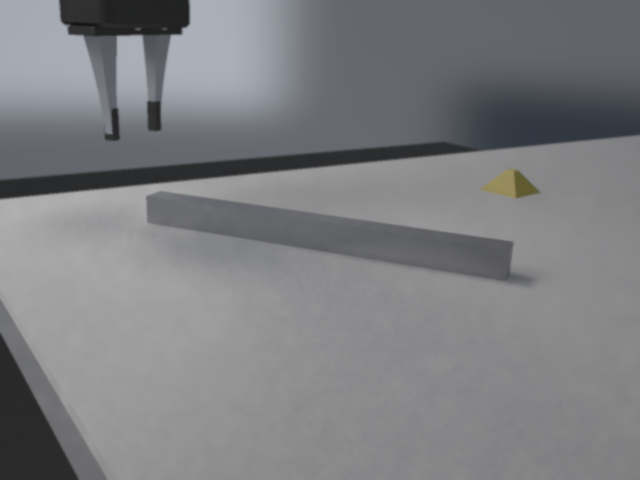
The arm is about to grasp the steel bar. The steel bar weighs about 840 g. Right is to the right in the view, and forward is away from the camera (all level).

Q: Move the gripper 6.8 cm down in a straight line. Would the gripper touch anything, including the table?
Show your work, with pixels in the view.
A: Path of the gripper's tip: (134, 135) to (137, 217)
Height above the table: 6.1 cm to -0.7 cm
After 6.2 cm, a finger hits the table at (155, 201).
Answer: Yes.
